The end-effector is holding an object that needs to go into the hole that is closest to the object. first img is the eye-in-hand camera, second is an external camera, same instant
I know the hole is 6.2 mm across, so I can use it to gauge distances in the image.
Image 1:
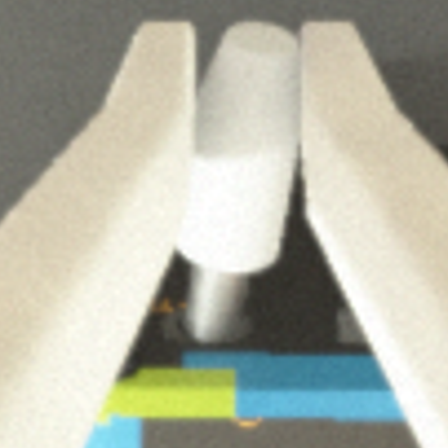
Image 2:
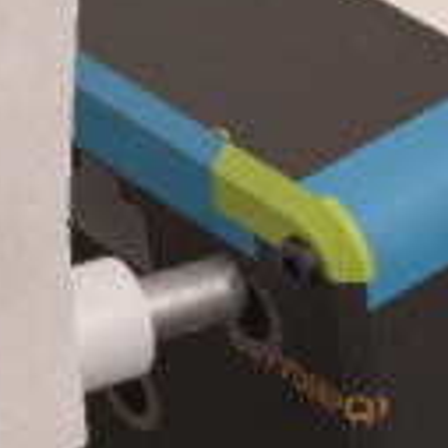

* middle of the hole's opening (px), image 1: (206, 325)
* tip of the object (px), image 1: (210, 332)
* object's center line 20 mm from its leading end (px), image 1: (240, 163)
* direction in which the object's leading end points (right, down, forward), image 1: [-0.14, 0.91, 0.40]
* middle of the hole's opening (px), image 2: (247, 308)
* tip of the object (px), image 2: (236, 283)
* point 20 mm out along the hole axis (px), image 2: (61, 415)
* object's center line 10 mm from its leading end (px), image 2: (133, 313)
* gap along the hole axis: 0.5 mm
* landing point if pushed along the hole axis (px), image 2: (241, 280)
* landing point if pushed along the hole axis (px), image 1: (210, 337)

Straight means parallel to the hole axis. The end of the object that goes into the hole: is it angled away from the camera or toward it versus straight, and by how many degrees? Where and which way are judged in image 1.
Away from the camera, 9°

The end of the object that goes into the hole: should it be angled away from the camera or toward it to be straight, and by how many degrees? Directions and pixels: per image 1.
Toward the camera, 9°

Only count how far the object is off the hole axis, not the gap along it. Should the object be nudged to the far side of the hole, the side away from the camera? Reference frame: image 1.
Yes

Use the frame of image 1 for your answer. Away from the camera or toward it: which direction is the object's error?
Toward the camera.

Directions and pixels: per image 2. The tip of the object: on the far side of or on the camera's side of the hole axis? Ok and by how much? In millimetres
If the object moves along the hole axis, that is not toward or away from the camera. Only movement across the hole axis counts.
1.5 mm to the camera's side

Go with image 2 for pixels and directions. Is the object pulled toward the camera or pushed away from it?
pulled
